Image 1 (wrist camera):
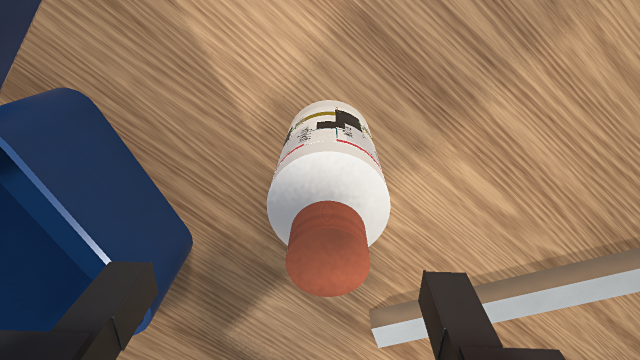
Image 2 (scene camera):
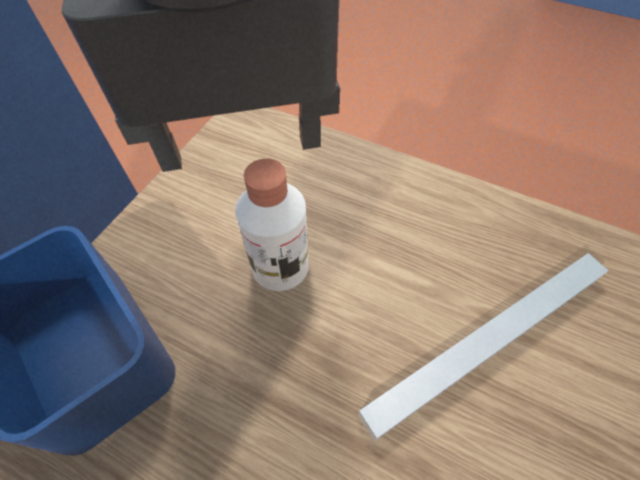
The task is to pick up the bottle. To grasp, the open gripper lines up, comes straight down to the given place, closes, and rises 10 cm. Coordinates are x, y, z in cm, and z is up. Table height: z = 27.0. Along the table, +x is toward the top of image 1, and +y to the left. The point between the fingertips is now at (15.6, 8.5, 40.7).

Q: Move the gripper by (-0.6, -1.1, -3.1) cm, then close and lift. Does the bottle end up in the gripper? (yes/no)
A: yes
